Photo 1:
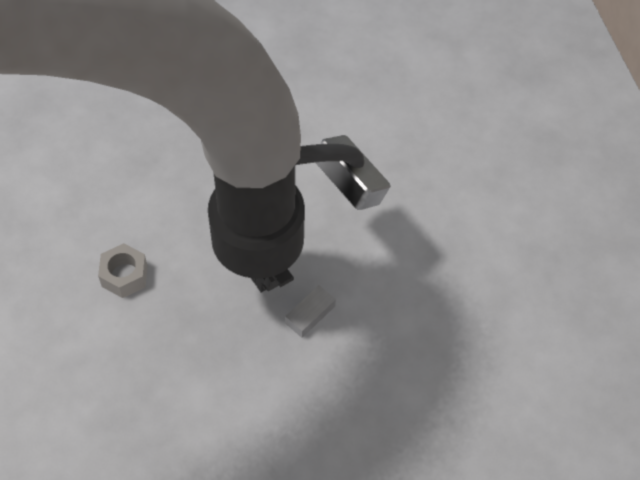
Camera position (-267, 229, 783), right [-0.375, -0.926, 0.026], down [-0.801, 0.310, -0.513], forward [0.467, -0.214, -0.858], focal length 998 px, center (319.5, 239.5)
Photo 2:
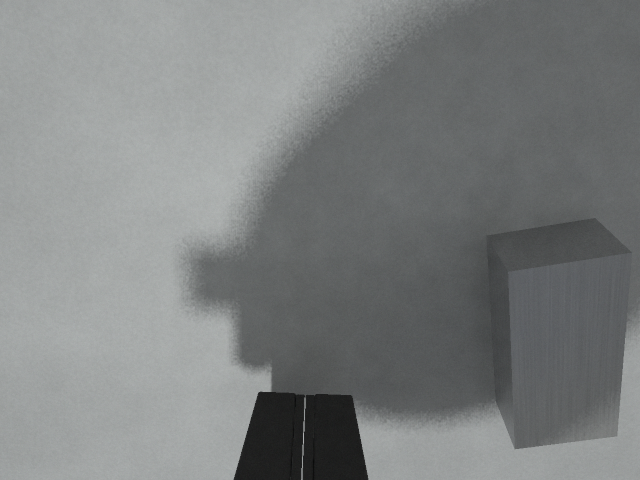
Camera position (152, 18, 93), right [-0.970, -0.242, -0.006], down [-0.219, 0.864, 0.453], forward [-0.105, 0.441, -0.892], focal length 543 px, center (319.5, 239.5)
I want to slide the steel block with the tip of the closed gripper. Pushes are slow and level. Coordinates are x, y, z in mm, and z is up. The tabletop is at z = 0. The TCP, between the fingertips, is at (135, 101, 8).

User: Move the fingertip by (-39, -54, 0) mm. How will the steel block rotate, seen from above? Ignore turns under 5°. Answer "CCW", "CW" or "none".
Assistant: CW
